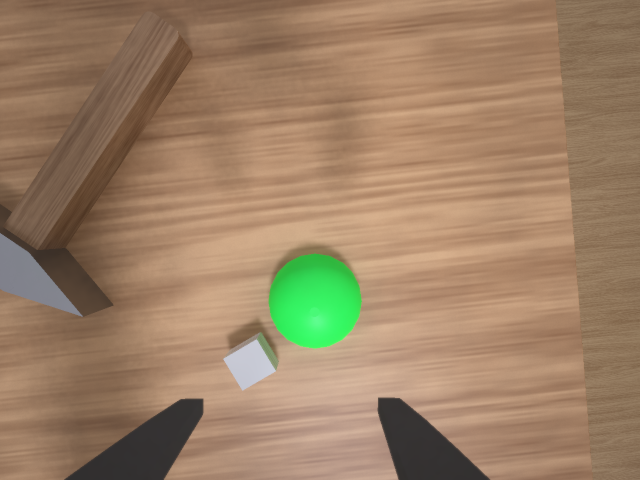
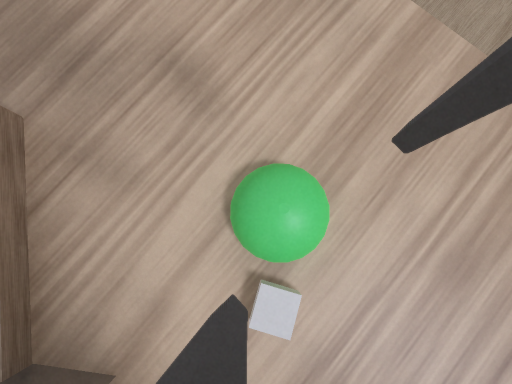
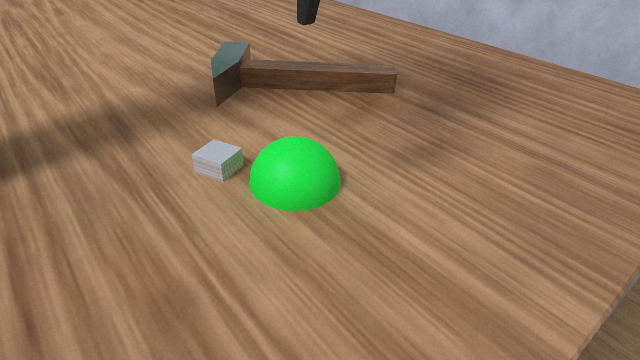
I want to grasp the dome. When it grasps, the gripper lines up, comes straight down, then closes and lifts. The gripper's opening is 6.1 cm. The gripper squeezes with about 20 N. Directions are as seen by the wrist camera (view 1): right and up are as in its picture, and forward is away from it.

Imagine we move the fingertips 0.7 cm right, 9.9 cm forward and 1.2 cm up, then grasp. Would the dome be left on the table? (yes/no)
yes
